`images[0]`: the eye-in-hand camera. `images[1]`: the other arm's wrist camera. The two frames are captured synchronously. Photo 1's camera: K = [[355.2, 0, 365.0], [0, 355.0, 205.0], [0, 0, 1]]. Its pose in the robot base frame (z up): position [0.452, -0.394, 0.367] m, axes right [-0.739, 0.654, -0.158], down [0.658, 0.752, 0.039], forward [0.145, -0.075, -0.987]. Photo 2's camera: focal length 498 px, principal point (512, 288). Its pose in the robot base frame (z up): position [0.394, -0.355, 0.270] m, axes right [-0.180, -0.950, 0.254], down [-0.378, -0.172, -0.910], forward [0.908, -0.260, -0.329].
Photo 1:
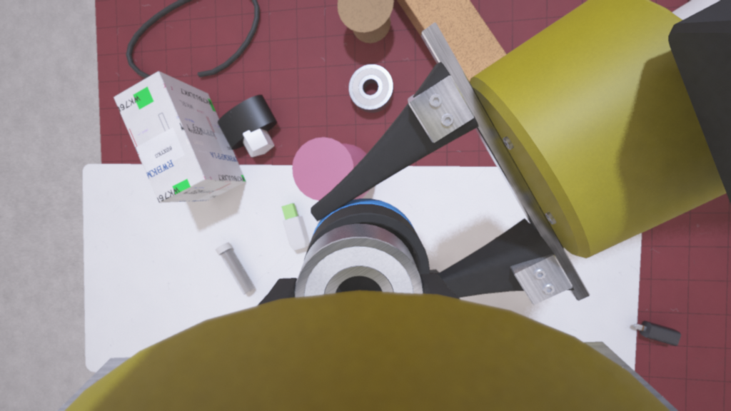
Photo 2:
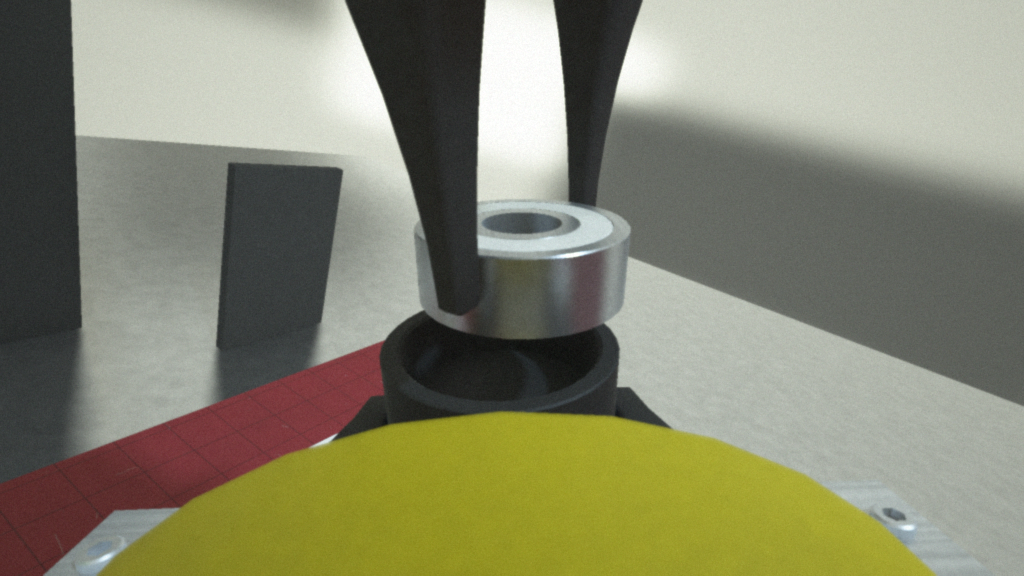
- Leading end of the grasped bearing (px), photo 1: (358, 279)
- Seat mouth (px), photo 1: (366, 274)
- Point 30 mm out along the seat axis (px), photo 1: (369, 313)
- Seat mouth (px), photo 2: (499, 340)
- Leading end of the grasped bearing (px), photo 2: (521, 290)
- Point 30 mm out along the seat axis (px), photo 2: (496, 209)
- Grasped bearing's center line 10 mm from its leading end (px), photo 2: (521, 246)
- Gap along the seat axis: 1.19 cm
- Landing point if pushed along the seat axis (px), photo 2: (521, 338)
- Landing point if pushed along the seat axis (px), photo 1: (358, 266)
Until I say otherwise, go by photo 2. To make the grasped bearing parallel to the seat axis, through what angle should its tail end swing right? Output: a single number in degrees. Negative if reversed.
-0.7
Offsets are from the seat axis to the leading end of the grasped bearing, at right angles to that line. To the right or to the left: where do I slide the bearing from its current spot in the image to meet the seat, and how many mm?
To the left, 5.0 mm
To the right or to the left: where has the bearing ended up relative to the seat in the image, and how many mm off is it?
To the right, 5.0 mm
